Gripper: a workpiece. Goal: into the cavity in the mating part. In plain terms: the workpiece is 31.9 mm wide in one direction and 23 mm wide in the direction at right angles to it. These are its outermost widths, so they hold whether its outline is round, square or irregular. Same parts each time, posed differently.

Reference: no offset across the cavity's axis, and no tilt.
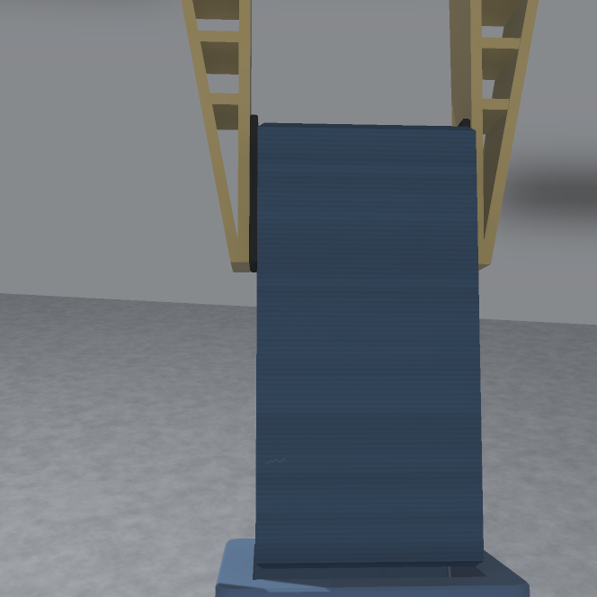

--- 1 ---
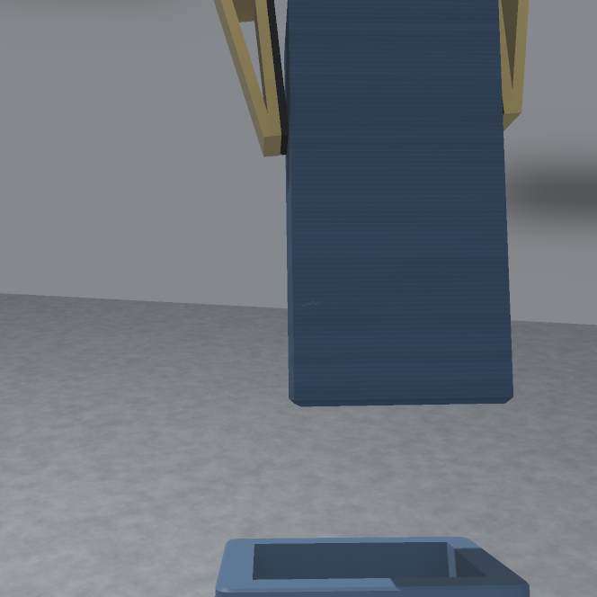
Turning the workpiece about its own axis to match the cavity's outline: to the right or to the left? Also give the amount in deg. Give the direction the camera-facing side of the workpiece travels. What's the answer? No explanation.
0 deg
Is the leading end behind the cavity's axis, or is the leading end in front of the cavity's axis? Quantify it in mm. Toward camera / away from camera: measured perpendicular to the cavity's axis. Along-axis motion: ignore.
behind, 3 mm
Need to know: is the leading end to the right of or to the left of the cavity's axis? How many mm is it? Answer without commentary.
right, 5 mm
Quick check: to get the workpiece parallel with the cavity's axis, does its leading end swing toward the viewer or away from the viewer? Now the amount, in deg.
0 deg
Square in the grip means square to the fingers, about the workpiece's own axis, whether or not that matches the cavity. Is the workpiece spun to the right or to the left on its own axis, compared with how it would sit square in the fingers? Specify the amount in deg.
0 deg
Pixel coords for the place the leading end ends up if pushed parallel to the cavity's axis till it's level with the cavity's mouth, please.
[392, 555]
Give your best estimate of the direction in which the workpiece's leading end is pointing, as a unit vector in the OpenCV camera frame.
[0.02, 1.00, -0.08]

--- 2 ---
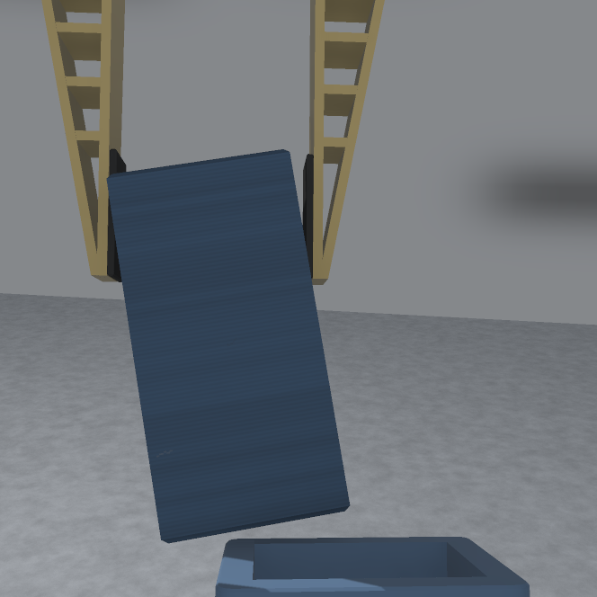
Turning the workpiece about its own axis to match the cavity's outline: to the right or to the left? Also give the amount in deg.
left, 1 deg
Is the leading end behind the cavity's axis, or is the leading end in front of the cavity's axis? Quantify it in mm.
behind, 21 mm
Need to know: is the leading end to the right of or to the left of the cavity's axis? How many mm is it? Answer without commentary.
left, 17 mm
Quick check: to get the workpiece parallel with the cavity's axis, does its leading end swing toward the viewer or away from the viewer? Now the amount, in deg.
0 deg
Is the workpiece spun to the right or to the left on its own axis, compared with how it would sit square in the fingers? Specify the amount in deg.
0 deg
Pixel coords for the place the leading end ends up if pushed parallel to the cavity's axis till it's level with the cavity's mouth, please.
[257, 532]
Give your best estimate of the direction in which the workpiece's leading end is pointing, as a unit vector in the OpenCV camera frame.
[0.17, 0.98, -0.08]

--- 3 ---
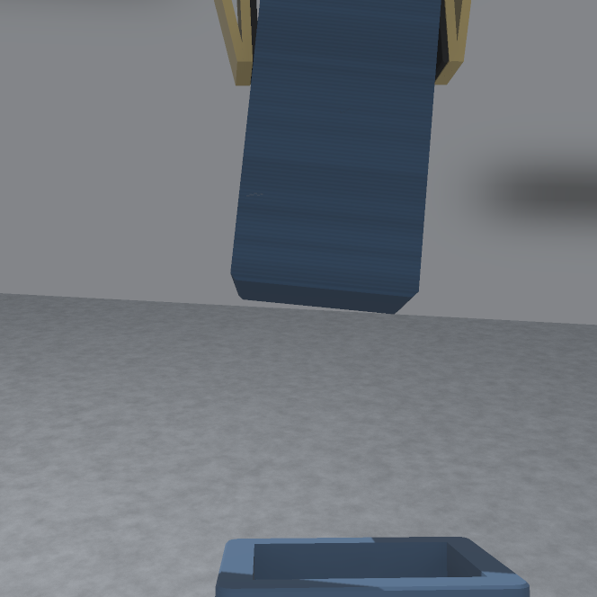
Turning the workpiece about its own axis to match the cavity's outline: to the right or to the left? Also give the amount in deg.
right, 2 deg
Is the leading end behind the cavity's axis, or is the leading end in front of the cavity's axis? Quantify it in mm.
behind, 19 mm
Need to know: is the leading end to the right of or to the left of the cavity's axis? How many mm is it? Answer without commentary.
left, 6 mm
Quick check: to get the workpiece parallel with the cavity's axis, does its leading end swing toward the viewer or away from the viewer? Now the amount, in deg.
away, 3 deg
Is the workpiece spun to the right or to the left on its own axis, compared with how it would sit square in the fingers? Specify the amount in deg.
left, 5 deg
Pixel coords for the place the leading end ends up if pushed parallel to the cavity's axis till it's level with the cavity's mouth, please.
[321, 534]
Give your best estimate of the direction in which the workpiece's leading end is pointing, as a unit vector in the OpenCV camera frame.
[-0.09, 0.99, -0.13]

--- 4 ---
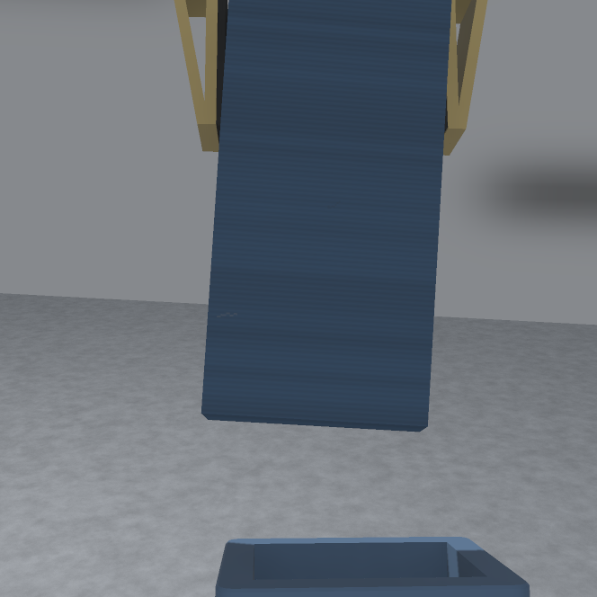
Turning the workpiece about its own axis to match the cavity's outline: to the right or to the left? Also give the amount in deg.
0 deg
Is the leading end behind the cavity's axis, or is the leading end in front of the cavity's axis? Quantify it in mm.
in front, 1 mm
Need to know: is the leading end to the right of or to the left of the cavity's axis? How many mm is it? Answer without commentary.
left, 8 mm
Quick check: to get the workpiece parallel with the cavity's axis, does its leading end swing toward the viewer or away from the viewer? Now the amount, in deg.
toward, 2 deg
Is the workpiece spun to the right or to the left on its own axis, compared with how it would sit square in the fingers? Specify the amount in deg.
0 deg
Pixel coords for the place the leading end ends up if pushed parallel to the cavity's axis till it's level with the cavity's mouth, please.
[310, 559]
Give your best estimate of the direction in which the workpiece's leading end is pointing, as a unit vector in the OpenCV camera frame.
[-0.06, 1.00, -0.04]

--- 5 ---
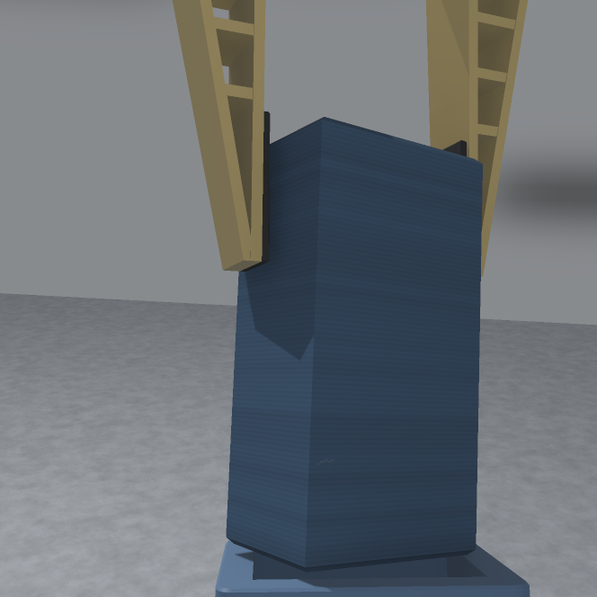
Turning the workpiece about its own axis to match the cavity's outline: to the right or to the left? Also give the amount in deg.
left, 30 deg
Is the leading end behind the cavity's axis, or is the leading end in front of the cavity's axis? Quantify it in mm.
behind, 3 mm
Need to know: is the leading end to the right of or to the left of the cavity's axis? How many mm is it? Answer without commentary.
left, 2 mm
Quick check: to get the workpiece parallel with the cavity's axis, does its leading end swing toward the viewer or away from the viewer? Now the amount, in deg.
away, 1 deg
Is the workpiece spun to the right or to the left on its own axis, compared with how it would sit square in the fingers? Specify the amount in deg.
right, 10 deg
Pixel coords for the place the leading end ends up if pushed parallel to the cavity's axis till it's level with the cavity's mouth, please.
[349, 554]
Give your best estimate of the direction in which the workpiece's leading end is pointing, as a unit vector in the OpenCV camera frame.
[-0.04, 0.99, -0.09]

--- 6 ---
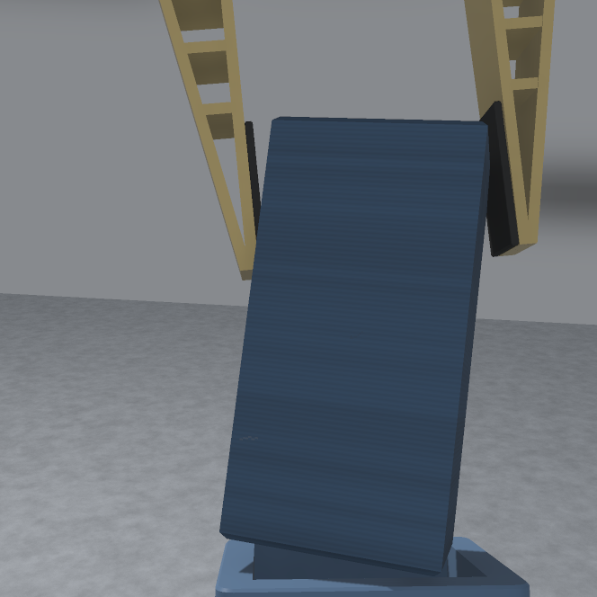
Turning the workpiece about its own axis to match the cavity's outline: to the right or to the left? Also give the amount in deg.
right, 18 deg
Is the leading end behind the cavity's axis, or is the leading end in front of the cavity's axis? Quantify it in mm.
0 mm
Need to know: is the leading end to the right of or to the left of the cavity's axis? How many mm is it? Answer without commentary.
left, 3 mm
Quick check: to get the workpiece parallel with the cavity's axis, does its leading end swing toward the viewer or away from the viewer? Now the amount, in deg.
away, 1 deg
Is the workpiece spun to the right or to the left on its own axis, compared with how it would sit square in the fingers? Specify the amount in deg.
left, 18 deg
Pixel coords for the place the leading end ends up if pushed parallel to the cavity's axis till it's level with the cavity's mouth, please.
[342, 559]
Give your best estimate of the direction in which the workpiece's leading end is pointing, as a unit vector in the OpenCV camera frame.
[-0.12, 0.99, -0.08]

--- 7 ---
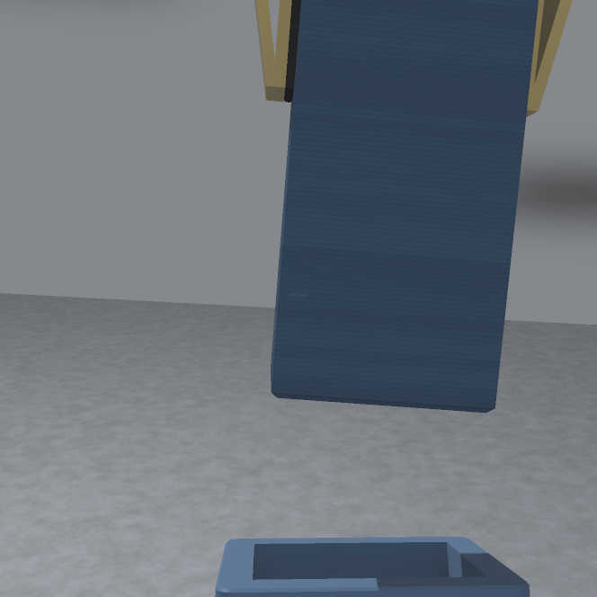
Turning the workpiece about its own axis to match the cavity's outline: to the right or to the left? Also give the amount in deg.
0 deg
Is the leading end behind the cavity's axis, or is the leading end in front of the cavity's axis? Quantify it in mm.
0 mm
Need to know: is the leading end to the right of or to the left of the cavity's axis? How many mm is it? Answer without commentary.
right, 2 mm
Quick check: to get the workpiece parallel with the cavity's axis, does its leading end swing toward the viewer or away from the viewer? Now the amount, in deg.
toward, 10 deg
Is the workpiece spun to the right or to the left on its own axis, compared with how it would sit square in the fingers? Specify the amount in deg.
0 deg
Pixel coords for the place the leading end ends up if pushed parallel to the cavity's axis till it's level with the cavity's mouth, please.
[373, 559]
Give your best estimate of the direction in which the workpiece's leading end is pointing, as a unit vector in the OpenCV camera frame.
[-0.08, 0.99, 0.09]
